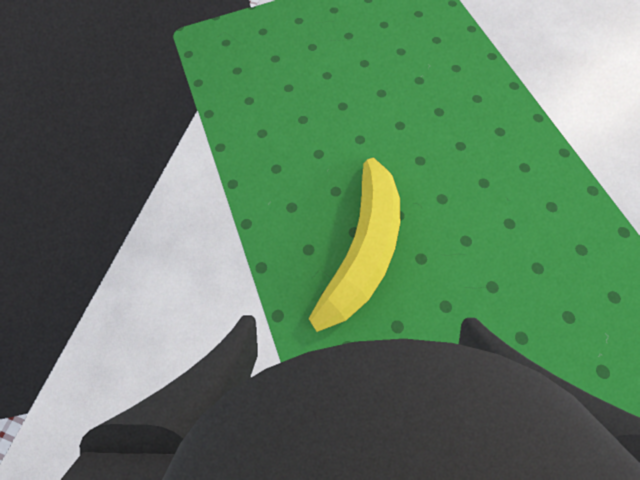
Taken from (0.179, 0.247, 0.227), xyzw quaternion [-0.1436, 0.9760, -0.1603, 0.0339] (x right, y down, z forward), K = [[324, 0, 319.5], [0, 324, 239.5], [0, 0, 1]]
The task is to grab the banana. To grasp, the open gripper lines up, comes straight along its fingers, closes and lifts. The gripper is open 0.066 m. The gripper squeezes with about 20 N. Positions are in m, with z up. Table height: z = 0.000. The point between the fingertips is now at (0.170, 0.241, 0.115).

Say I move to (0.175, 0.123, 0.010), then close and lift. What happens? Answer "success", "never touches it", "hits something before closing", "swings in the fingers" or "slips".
success

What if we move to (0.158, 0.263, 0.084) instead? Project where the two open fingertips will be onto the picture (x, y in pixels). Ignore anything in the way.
(282, 405) and (450, 408)

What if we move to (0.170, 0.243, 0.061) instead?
(278, 346) and (414, 347)

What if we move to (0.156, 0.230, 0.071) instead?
(313, 327) and (456, 329)

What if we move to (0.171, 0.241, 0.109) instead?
(259, 336) and (449, 339)
